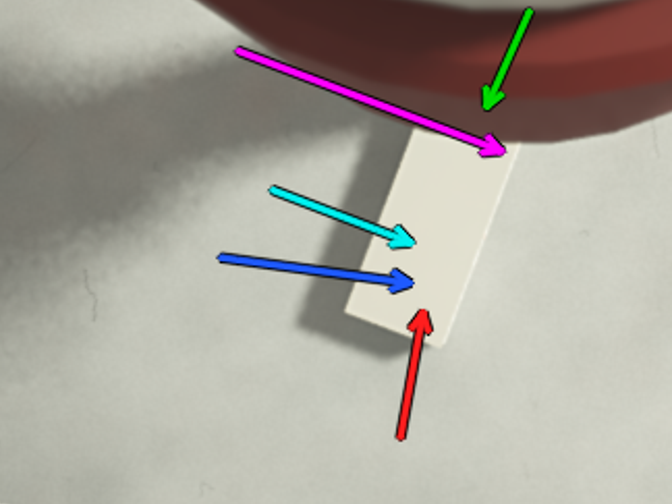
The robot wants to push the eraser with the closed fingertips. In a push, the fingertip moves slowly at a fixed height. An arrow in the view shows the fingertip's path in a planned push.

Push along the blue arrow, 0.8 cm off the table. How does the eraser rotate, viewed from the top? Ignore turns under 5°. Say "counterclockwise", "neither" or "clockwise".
counterclockwise
